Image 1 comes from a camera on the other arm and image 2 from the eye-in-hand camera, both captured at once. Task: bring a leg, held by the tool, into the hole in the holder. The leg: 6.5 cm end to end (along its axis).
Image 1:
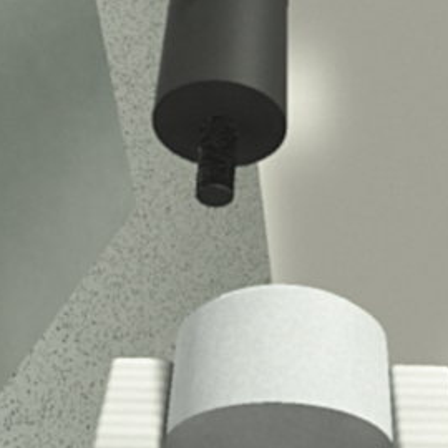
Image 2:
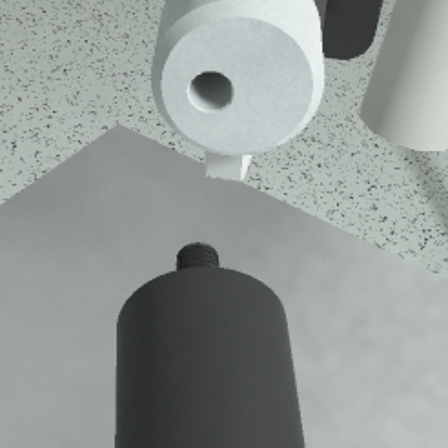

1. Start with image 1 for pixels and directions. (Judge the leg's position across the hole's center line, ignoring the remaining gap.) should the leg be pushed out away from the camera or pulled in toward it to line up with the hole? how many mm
pulled in toward the camera, 1.3 mm

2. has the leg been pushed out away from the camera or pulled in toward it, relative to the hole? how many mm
pushed out away from the camera, 1.3 mm

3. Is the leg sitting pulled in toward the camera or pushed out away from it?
Pushed out away from the camera, 1.3 mm.

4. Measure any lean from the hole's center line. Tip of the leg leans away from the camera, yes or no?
Yes

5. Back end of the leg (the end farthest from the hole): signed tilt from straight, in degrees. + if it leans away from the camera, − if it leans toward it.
-6°

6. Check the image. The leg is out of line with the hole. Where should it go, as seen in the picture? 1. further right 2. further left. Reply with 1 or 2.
1
